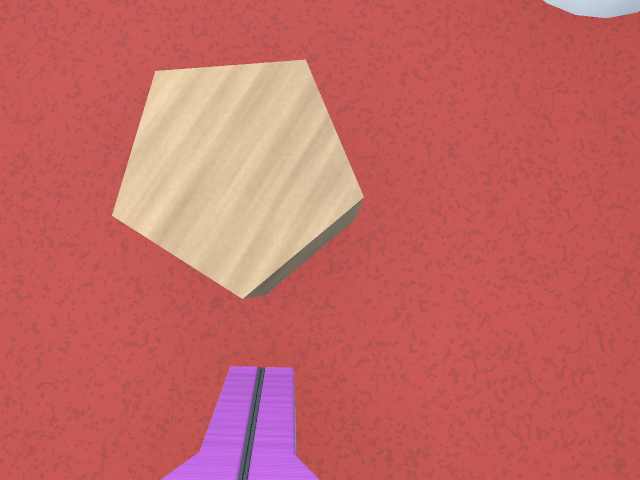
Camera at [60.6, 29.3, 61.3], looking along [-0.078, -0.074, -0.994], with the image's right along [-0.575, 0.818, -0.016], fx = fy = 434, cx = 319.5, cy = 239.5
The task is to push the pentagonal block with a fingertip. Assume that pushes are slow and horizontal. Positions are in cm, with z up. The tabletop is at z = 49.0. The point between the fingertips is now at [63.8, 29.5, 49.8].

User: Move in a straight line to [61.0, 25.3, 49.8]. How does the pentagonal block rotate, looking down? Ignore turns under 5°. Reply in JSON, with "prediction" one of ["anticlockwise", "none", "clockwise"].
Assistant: {"prediction": "clockwise"}

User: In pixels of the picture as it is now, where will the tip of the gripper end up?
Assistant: [198, 211]

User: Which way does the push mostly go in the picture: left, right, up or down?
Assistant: up

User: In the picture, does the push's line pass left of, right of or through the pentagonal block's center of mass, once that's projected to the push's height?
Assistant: Left of it
